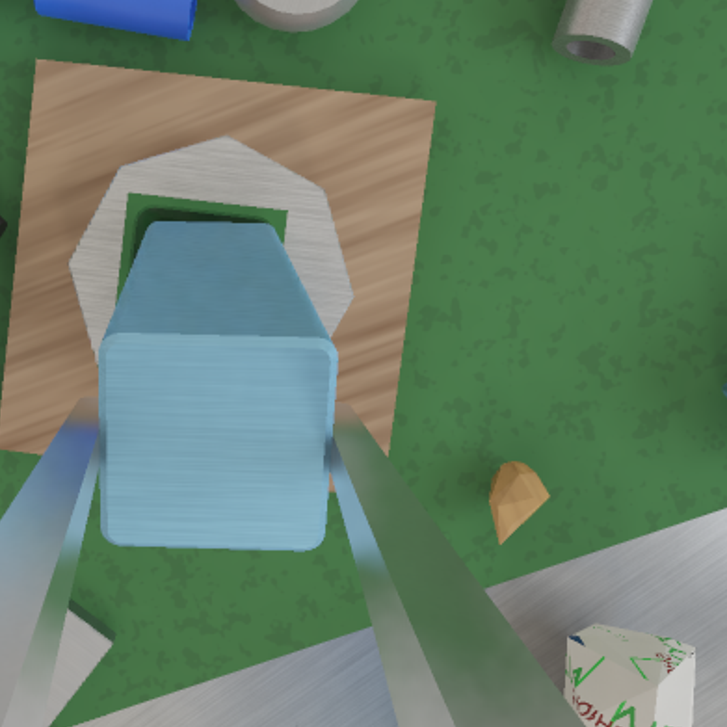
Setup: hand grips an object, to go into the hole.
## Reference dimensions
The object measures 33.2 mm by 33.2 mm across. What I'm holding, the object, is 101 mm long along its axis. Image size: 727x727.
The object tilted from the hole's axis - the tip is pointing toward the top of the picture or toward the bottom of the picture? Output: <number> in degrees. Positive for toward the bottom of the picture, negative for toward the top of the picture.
-13
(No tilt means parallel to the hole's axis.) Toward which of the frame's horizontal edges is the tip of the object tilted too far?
Toward the top edge
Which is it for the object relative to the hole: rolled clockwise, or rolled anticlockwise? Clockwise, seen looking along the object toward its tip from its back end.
anticlockwise
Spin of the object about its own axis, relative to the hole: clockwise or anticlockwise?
anticlockwise
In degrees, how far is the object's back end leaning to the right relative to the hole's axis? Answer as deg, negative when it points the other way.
1
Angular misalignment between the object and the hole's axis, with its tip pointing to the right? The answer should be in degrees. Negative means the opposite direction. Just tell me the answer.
-1
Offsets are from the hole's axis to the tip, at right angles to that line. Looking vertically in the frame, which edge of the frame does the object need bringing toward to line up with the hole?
The top edge
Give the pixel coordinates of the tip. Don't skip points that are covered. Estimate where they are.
(209, 284)
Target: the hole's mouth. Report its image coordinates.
(198, 281)
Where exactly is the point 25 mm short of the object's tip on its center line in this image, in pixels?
(210, 309)
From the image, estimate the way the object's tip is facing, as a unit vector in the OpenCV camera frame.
[0.03, -0.28, 0.96]
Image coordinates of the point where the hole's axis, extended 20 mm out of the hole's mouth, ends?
(195, 281)
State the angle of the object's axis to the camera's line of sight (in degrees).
13
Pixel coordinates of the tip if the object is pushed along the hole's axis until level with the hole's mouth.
(210, 284)
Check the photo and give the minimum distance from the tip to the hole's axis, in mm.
3.3
